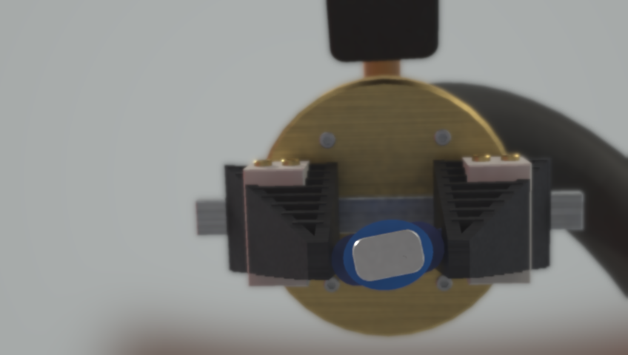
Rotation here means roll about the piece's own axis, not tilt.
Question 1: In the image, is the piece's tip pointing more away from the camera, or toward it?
toward

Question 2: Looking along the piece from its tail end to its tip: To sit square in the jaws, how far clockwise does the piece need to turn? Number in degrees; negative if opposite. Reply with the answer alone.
-10

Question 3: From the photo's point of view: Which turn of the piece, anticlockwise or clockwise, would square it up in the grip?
clockwise
